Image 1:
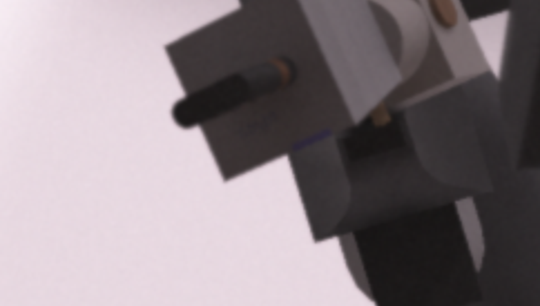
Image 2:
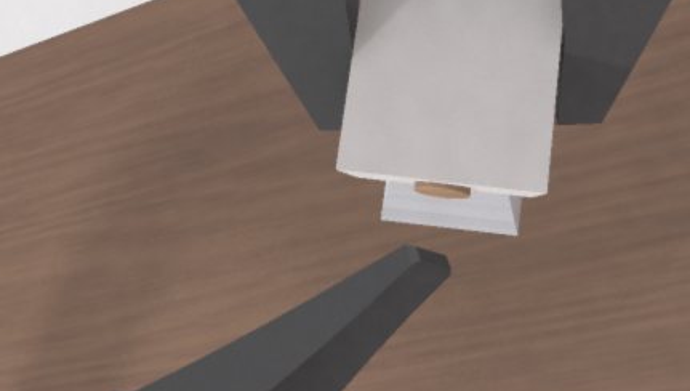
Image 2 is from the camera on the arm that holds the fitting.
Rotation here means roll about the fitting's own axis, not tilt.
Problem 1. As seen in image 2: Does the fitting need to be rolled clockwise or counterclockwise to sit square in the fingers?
Counterclockwise
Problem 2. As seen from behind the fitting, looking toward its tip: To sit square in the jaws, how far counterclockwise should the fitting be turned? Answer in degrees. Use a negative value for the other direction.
8
